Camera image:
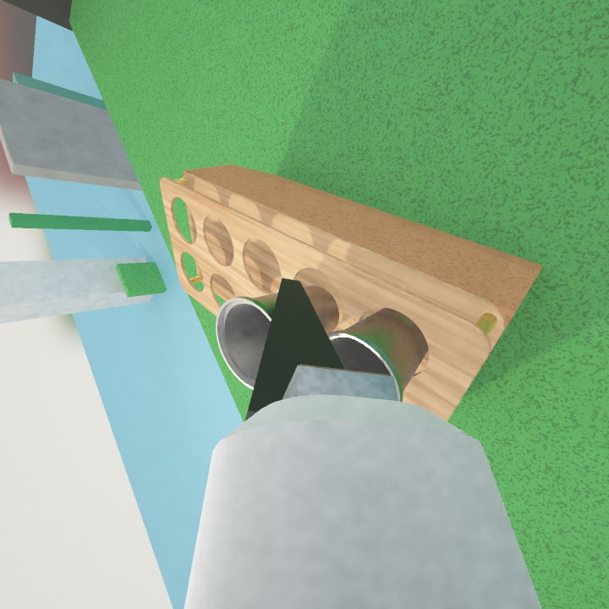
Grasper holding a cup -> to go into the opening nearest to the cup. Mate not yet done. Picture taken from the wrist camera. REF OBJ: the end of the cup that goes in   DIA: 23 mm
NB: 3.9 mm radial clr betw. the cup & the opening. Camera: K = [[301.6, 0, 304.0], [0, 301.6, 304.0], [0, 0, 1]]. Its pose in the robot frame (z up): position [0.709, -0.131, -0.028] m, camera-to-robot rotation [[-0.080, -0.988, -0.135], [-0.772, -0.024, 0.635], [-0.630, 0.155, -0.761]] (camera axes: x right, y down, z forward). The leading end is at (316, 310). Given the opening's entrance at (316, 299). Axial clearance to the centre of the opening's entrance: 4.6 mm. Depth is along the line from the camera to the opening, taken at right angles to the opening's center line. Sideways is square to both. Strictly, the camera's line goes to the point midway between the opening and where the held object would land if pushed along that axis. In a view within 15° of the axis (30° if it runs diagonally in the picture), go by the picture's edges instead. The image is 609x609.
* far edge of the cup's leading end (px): (300, 320)
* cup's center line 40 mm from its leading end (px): (250, 345)
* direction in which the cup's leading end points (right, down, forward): [0.59, -0.28, 0.76]
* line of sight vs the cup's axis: 39.4°
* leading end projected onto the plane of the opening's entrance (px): (323, 306)
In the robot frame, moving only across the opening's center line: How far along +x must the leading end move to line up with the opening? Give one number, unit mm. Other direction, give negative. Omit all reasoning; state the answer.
+3
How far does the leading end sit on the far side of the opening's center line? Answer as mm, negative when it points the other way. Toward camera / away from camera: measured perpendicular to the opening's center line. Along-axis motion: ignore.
-2
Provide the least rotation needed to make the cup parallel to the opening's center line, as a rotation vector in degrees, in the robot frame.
[-9, -8, -1]
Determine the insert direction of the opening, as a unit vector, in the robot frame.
[0.25, -0.12, -0.96]
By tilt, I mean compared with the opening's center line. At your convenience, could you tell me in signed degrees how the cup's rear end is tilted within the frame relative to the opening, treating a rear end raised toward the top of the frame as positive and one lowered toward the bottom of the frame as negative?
+3.1°
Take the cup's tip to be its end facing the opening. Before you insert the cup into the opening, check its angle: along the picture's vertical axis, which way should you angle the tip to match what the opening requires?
Up
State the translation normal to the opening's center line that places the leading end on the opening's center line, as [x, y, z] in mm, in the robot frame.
[3.2, 3.5, 0.4]
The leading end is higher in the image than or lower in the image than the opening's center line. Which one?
lower
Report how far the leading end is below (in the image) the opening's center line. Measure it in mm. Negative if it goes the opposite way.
+4
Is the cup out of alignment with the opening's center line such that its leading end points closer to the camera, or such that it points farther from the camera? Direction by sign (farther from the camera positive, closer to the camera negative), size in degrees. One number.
+11.0
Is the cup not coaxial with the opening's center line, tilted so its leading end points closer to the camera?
no
